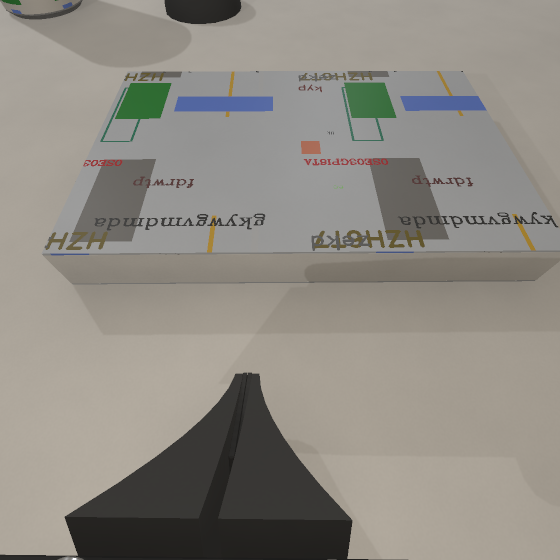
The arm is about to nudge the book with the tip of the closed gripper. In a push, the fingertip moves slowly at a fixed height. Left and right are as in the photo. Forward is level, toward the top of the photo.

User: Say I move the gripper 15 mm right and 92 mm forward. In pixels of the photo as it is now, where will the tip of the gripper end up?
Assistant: [291, 180]

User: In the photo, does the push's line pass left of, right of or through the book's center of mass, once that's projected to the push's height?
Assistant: Through it

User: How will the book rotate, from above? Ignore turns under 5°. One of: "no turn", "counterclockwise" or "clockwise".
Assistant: no turn

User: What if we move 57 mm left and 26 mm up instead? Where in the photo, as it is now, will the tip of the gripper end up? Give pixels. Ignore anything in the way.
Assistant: [8, 351]

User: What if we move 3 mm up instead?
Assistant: [247, 378]

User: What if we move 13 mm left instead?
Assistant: [206, 380]
